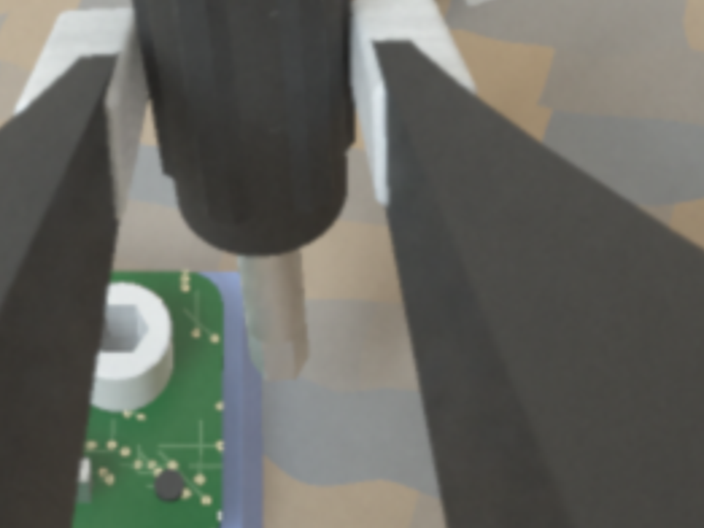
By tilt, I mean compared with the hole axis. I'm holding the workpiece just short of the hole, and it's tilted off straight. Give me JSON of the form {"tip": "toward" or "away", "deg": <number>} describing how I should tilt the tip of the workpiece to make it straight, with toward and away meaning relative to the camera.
{"tip": "away", "deg": 6}

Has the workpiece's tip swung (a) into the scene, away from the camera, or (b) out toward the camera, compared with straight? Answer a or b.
b

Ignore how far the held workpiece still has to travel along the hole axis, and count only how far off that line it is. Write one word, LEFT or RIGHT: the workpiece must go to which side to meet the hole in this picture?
LEFT

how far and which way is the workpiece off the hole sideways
23.1 mm right

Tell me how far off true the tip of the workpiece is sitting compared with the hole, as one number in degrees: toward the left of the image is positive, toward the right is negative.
-5°

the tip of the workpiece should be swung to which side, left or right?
left

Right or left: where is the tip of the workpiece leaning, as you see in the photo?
right

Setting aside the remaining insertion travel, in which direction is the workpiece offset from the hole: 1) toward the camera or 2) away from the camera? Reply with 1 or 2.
1

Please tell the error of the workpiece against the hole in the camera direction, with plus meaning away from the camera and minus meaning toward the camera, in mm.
-9.3 mm
